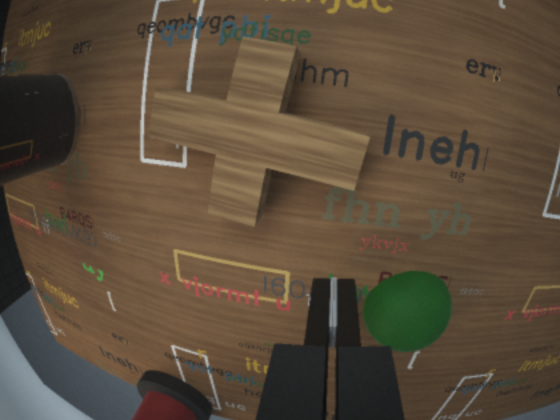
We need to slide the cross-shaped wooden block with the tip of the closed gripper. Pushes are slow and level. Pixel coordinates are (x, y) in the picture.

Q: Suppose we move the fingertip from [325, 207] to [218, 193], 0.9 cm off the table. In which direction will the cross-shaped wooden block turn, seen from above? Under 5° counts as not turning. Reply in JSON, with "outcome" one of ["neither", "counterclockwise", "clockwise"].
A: {"outcome": "clockwise"}
